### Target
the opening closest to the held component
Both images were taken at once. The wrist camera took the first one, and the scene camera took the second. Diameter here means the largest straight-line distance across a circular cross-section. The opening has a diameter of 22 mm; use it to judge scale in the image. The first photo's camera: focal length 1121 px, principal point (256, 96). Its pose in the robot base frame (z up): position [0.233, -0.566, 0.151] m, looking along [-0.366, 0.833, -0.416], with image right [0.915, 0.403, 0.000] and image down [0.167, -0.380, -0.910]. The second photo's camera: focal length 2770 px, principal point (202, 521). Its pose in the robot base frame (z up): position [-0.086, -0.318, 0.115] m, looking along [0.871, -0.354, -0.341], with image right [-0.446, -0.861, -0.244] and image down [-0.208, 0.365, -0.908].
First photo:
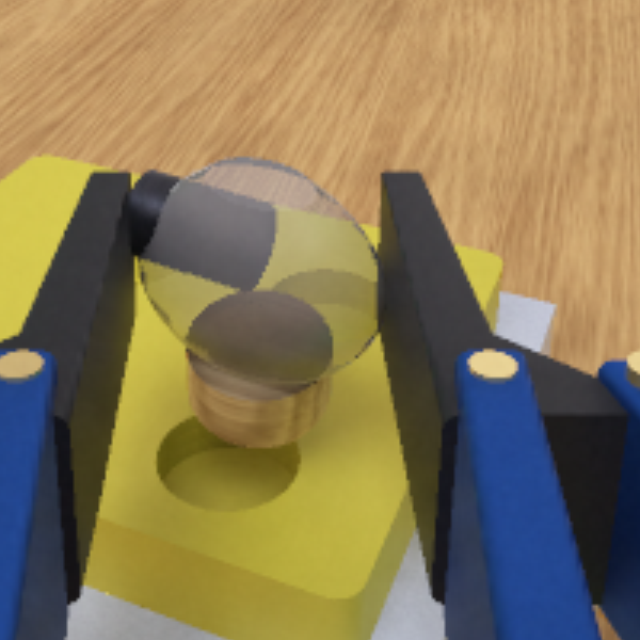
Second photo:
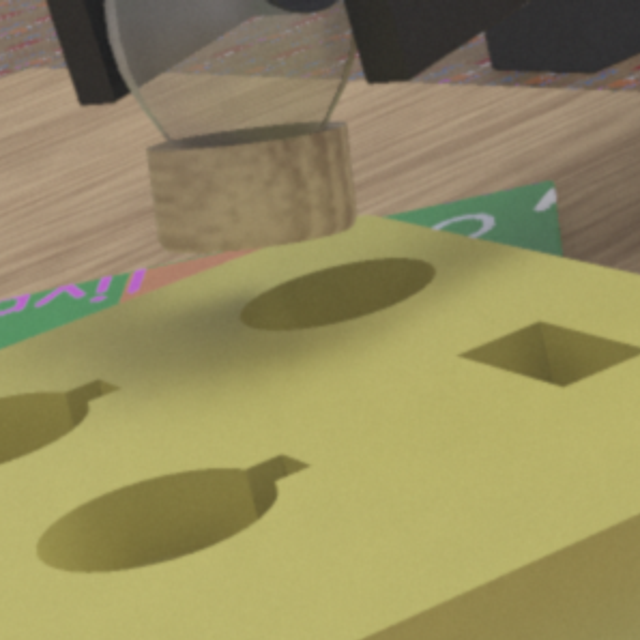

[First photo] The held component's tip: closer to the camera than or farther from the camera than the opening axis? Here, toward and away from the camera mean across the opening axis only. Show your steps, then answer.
The first photo: tip at (259, 392), opening at (228, 457)
The second photo: tip at (258, 237), opening at (337, 293)
Let g be the gap along the axis, d the offset away from the first photo's camera, and s the offset to the right in the first photo
s ≈ 4.8 mm
In the first photo it looks 9.4 mm out along the axis: 0.74 g + 0.67 d - 0.01 s = 9.4
In the second photo it looks 7.9 mm out along the axis: 0.96 g - 0.21 d + 0.18 s = 7.9
Solving: g = 8.4 mm, d = 4.8 mm
So: farther

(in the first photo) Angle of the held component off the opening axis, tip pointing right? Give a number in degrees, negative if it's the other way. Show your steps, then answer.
Tip at (259, 392)
30 mm back along its center line: (259, 246)
If it were straight, that would be at (259, 222)
The difference has a component of 0.5 px left
At about 7.16 px/mm, that's 0.5 / 7.16 = 0.1 mm
Its back end leans asin(0.1 / 30) = 0° that way
So: 0

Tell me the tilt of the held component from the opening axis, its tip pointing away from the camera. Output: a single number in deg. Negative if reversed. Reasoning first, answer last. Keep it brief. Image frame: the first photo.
Tip at (259, 392)
30 mm back along its center line: (259, 246)
If it were straight, that would be at (259, 222)
The difference has a component of 20.9 px closer to the camera
At about 3.79 px/mm, that's 20.9 / 3.79 = 5.5 mm
Its back end leans asin(5.5 / 30) = 11° that way, so its tip points farther from the camera
So: 11

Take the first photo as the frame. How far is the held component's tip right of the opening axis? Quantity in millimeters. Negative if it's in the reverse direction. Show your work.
Tip at (259, 392), opening at (228, 457)
Gap along the axis ≈ 8.4 mm
Pushed straight in, it lands at (259, 435)
Its miss has a component of 31.3 px right
Scale that way ≈ 6.5 px/mm
Offset = 31.3 / 6.5 = 4.8 mm
So: 4.8
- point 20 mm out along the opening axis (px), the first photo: (226, 350)
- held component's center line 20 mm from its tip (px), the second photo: (235, 50)
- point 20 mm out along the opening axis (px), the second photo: (294, 117)
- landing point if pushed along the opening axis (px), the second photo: (277, 310)
